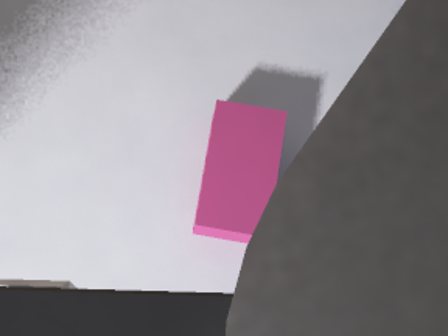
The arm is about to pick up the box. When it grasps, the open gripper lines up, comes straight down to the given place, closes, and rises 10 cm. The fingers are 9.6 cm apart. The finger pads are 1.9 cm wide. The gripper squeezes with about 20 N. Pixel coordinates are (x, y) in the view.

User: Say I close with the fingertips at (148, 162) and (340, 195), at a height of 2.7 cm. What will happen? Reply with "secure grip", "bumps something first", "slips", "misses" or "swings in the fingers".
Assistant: misses
